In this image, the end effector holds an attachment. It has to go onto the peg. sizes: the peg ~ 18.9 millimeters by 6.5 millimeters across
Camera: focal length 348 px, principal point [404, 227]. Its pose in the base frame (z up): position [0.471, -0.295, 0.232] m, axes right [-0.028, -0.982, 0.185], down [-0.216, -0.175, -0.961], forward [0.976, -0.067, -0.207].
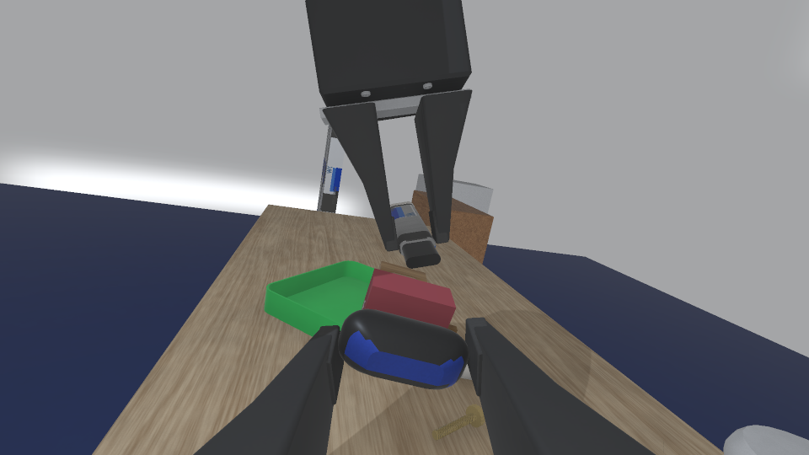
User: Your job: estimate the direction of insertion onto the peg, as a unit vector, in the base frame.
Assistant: [1.00, 0.09, 0.05]
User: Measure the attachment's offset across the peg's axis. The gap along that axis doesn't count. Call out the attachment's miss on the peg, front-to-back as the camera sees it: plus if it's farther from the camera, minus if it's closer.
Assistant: +1.1 mm
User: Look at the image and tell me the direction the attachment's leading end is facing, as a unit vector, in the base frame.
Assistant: [0.99, 0.03, 0.10]
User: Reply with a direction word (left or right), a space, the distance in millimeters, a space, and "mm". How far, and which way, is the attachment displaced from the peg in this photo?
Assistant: left 14.0 mm
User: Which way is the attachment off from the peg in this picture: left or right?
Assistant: left
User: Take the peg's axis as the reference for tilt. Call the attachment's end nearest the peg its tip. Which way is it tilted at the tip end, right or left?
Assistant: right
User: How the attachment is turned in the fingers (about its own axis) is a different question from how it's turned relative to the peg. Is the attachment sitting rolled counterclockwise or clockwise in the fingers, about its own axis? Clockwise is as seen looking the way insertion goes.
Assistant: clockwise
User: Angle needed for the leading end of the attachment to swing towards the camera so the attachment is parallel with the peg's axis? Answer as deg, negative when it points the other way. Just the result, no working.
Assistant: -1.4
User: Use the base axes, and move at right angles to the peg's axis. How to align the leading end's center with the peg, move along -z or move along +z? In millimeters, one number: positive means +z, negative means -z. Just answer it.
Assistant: 7.5
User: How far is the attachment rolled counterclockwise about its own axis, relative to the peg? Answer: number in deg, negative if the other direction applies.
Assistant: -24.7
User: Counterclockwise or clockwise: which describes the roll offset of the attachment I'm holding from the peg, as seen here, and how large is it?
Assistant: Clockwise, 24.7°.
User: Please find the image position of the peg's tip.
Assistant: [423, 261]
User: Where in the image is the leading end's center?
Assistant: [400, 276]
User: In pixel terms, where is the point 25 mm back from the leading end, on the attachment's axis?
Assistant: [401, 301]
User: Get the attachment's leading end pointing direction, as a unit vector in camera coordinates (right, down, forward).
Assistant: [-0.03, -0.32, 0.95]
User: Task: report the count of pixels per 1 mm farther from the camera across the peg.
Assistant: 1.7
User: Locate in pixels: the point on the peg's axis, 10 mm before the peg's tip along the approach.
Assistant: [426, 268]
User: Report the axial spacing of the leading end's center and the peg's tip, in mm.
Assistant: 7.5
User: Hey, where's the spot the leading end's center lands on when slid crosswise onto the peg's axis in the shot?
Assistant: [425, 266]
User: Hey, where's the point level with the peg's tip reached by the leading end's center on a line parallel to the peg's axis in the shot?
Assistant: [399, 270]
